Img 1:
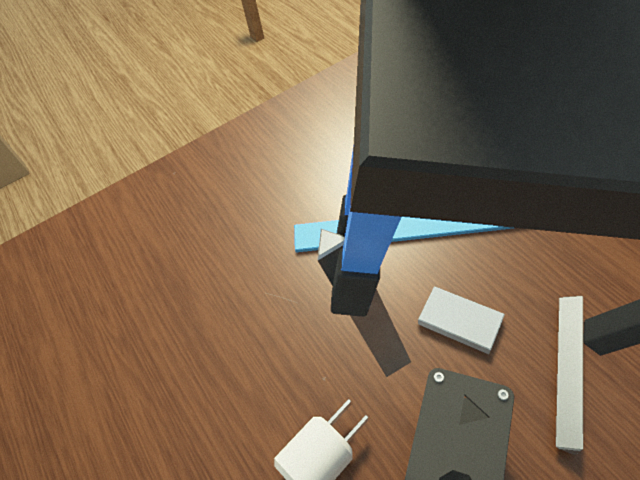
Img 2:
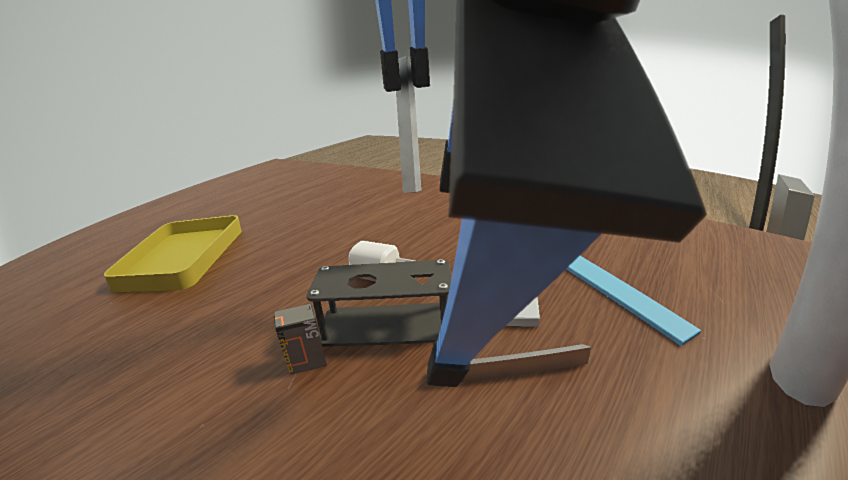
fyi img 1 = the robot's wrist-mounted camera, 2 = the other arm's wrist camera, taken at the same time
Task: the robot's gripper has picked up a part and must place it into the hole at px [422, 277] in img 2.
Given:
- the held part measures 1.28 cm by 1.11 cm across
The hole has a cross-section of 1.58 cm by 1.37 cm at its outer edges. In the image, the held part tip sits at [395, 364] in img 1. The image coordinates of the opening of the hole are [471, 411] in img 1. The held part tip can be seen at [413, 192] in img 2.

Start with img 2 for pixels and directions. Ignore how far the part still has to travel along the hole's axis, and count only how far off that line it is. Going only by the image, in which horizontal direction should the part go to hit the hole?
Rightward
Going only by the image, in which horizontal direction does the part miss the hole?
Leftward
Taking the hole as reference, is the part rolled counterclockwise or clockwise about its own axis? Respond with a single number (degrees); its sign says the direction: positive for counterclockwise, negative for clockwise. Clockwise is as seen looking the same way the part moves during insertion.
+14.6
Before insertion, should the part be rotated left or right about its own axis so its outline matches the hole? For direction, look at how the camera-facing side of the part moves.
Left
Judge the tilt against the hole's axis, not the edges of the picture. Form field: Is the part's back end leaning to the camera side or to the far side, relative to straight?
The back end leans 13.3° to the far side.
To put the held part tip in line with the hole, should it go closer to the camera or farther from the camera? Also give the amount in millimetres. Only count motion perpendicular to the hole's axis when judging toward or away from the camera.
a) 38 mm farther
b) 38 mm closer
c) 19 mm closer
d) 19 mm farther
b
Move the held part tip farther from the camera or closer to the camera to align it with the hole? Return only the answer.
Closer
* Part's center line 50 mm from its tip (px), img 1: [364, 307]
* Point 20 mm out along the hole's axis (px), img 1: [476, 399]
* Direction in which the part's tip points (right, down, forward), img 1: [0.33, 0.60, 0.73]
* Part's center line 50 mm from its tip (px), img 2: [408, 117]
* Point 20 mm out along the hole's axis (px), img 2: [419, 248]
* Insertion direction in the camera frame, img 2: [0.07, 0.91, 0.40]
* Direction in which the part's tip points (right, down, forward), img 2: [0.07, 0.98, 0.18]
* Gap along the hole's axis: 44 mm
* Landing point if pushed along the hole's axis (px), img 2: [418, 251]
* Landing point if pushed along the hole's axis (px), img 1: [395, 395]
